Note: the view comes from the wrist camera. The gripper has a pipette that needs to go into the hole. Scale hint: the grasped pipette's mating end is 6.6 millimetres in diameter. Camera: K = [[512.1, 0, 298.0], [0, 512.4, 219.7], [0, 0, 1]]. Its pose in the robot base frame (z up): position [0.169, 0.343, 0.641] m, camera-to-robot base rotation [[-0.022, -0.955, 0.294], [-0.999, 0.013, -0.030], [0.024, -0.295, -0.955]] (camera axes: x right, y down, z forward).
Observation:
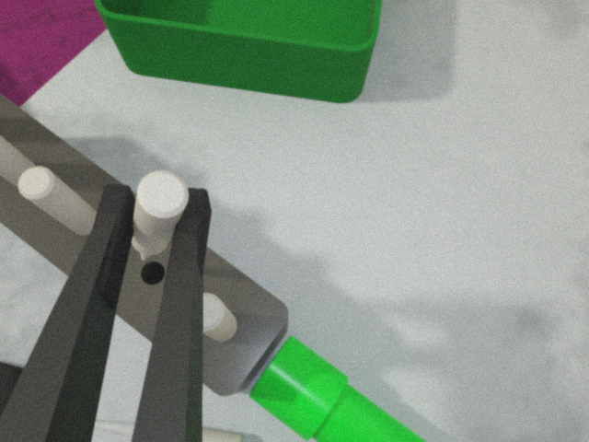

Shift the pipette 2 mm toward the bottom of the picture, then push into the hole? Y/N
No. Tilt the pipette's rear end 18 degrees left, pivoting on its tip. Then make that move, and slide it straight in.

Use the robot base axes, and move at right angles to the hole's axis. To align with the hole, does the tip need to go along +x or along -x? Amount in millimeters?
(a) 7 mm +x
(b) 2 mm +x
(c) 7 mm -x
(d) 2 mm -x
d

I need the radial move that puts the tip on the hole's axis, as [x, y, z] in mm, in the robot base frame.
[-2.1, 0.1, 0.0]

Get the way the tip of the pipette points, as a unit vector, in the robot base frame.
[0.03, 0.31, -0.95]

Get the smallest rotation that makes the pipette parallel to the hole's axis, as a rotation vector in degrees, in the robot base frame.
[-18, 1, 0]
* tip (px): [143, 258]
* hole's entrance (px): [152, 272]
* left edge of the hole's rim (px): [140, 272]
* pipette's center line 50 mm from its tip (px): [156, 217]
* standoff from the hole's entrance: 13 mm
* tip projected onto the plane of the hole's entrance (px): [153, 266]
